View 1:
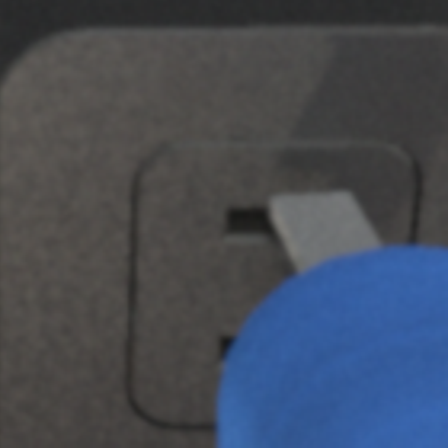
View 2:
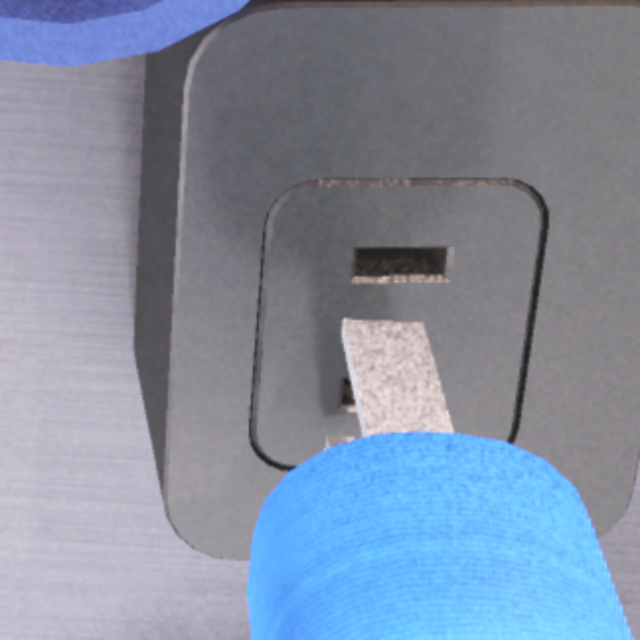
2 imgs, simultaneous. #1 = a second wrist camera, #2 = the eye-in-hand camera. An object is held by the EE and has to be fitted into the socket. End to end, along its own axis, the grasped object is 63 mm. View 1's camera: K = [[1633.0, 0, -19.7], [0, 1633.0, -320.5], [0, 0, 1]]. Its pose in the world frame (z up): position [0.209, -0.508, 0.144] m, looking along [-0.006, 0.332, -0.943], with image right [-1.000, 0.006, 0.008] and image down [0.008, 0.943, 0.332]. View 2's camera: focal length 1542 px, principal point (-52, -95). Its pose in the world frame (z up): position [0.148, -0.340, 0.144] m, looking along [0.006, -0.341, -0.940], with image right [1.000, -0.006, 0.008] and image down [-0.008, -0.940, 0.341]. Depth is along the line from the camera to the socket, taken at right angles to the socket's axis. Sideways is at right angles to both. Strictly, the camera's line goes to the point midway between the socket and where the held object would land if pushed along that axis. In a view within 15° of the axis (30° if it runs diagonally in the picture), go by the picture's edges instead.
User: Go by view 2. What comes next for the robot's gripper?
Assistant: Tilt the object's rear end 8° right and 4° closer to the camera, pivoting on its tip. Move the object 3.5 mm right and 2.3 mm closer to the camera. Then guide it straight in.
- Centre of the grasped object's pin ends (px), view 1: (305, 272)
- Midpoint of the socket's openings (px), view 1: (270, 289)
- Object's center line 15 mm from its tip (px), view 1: (367, 393)
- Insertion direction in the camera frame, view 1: [-0.01, -0.33, 0.94]
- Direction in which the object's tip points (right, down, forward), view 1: [-0.10, -0.21, 0.97]
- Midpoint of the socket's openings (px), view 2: (394, 330)
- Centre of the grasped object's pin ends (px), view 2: (372, 384)
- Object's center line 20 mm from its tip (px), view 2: (418, 589)
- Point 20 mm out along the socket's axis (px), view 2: (474, 500)
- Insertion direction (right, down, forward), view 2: [-0.01, -0.34, 0.94]
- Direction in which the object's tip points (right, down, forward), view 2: [0.08, -0.45, 0.89]
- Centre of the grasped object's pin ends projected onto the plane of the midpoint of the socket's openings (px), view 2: (364, 366)
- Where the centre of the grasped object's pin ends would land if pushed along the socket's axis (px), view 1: (300, 253)
